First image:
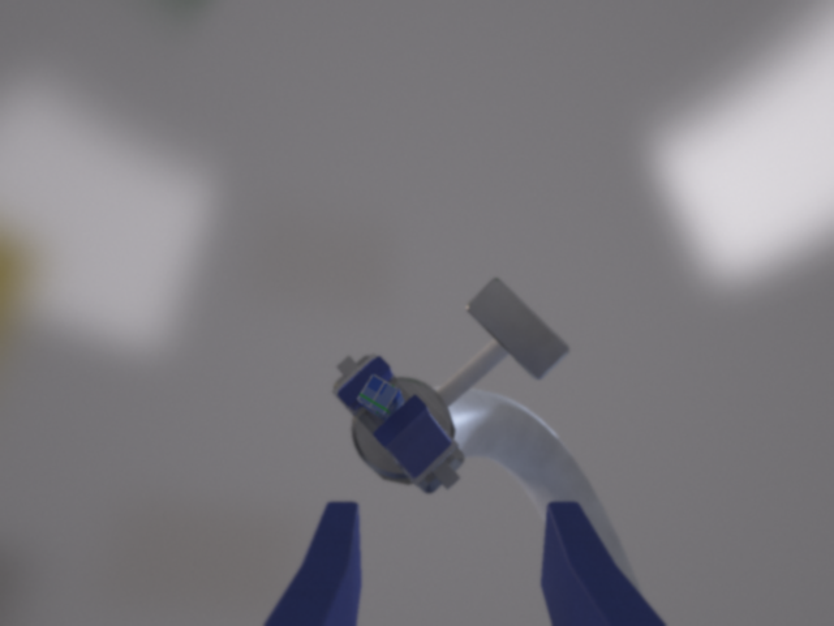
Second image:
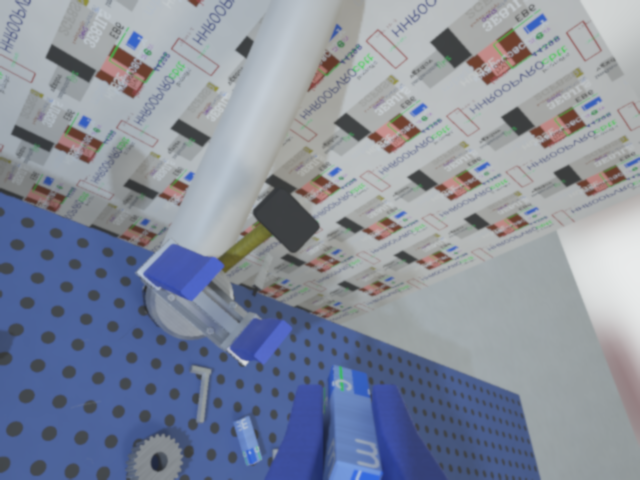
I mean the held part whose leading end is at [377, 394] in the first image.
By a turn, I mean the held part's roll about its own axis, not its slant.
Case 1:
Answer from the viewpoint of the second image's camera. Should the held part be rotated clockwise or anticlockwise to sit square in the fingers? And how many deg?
anticlockwise, 17°
